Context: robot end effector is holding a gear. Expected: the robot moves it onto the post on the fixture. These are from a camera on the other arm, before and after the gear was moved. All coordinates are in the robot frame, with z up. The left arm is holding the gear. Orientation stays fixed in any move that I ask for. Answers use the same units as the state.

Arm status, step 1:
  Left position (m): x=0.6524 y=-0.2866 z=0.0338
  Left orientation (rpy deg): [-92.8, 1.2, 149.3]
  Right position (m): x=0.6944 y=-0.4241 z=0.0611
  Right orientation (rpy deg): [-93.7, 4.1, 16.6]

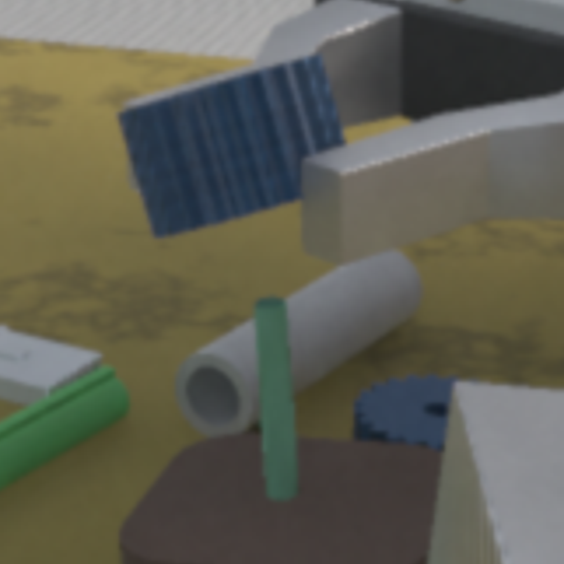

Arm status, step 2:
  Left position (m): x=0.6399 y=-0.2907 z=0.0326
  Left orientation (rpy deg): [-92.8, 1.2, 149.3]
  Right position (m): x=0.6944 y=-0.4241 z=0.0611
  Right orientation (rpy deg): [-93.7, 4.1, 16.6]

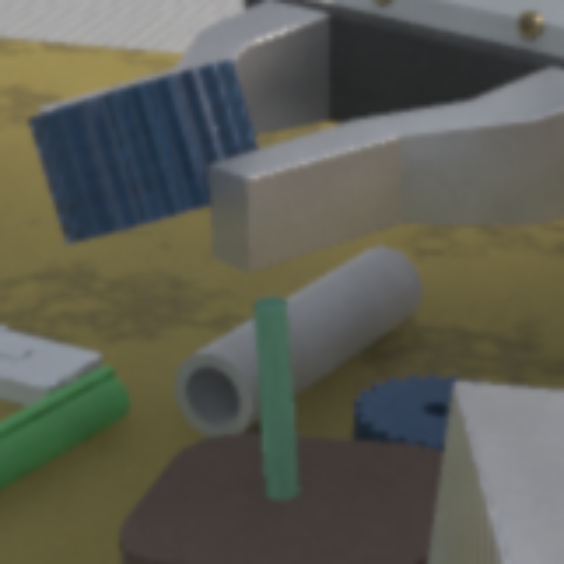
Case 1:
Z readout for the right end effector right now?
0.0611 m
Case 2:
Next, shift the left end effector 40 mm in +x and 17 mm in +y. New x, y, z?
x=0.6799 y=-0.2737 z=0.0326
